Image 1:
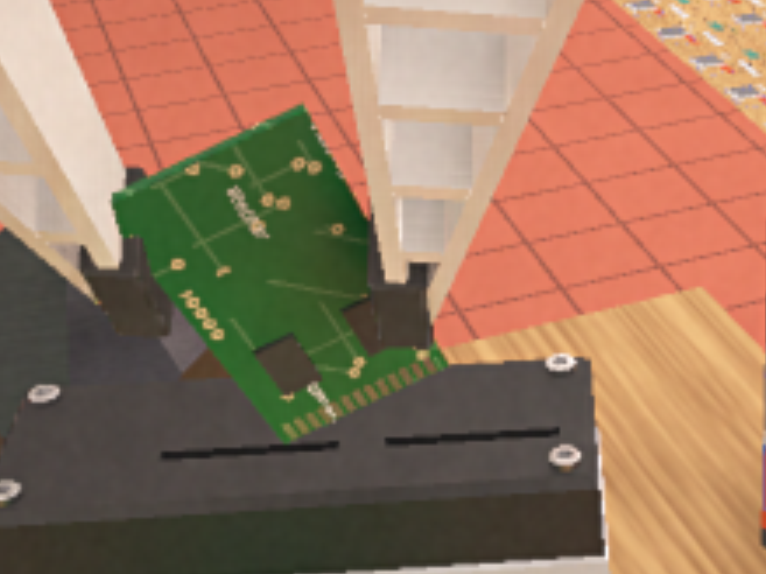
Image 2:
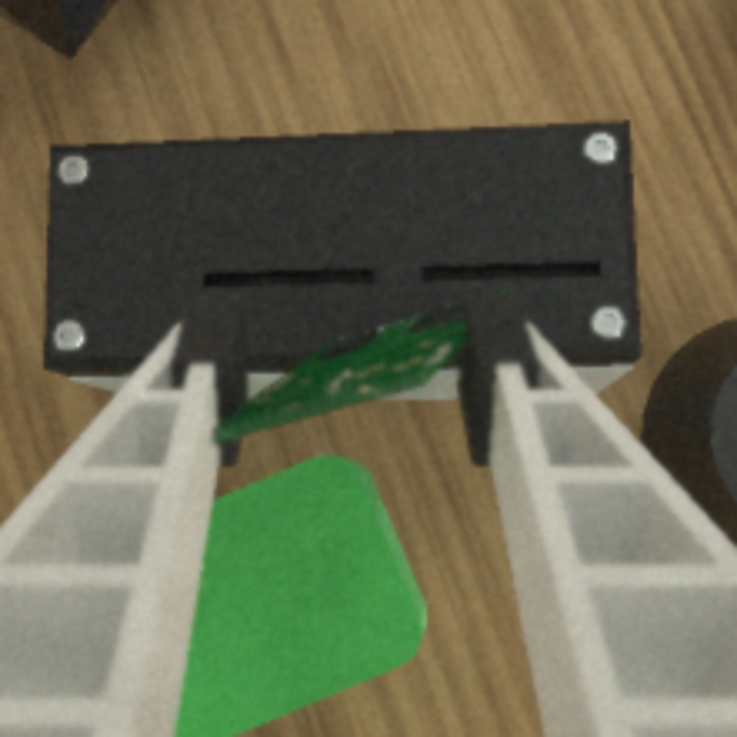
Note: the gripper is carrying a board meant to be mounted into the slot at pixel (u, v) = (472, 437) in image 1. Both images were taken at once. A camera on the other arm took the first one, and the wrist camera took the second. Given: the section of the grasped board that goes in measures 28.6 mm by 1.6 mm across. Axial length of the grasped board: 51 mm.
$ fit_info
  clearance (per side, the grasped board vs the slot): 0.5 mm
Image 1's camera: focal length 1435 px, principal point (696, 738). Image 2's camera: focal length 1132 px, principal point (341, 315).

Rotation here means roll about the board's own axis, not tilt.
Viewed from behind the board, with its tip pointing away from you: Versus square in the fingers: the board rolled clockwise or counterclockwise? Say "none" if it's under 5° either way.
counterclockwise
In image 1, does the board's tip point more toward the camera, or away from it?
away
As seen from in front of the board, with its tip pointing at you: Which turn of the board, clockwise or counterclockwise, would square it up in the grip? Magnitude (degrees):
counterclockwise, 20.3°
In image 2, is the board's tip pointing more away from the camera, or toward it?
away
